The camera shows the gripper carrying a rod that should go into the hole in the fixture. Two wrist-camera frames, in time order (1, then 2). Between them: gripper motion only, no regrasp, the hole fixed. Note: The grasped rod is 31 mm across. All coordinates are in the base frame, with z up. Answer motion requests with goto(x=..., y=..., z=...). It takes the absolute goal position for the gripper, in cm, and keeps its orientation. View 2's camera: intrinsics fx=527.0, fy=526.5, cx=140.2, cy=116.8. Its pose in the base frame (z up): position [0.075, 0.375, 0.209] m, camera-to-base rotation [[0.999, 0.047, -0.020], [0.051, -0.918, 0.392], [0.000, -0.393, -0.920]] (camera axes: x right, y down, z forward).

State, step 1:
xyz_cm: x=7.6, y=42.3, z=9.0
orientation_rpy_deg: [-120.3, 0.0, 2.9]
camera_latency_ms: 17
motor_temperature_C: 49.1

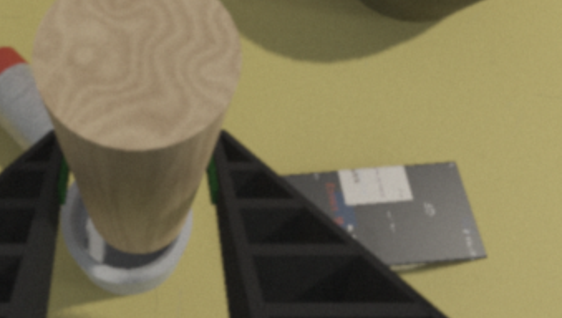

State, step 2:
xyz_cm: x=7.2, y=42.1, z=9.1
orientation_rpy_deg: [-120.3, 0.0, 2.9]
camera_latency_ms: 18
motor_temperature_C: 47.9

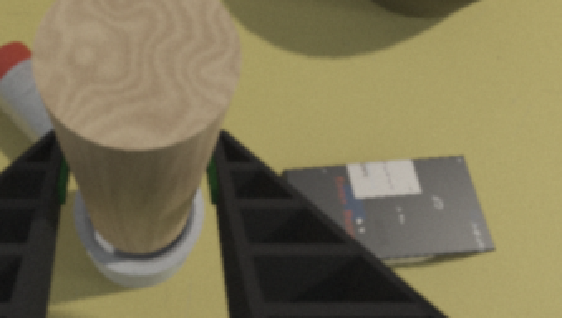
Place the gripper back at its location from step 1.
goto(x=7.6, y=42.3, z=9.0)
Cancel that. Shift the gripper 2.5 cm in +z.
goto(x=7.2, y=42.1, z=11.6)
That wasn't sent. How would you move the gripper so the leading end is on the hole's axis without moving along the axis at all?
goto(x=7.2, y=42.1, z=9.1)
